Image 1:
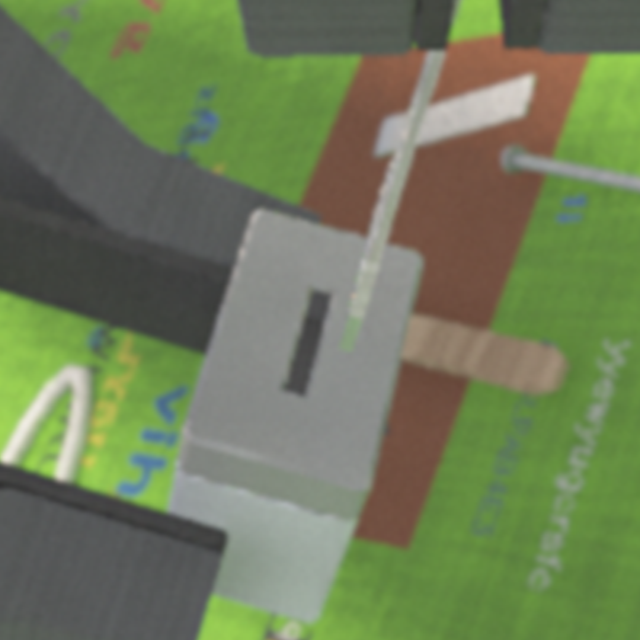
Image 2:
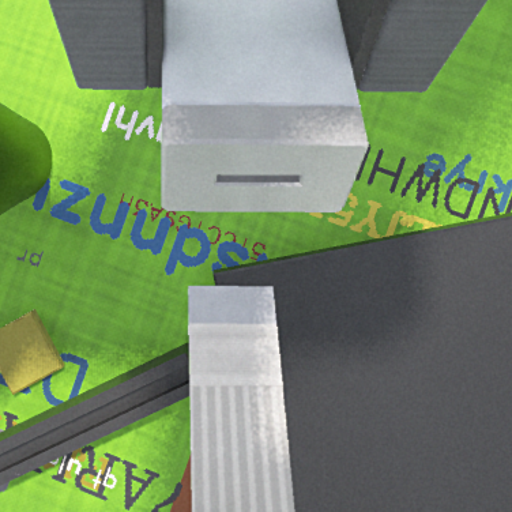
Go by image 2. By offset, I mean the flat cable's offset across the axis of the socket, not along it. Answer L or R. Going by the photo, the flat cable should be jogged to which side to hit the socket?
R
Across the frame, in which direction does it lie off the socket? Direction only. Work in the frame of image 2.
left
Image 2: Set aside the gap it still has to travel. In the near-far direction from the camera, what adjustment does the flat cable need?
Move it nearer the camera.
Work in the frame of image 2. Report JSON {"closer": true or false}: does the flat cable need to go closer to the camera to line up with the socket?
{"closer": true}
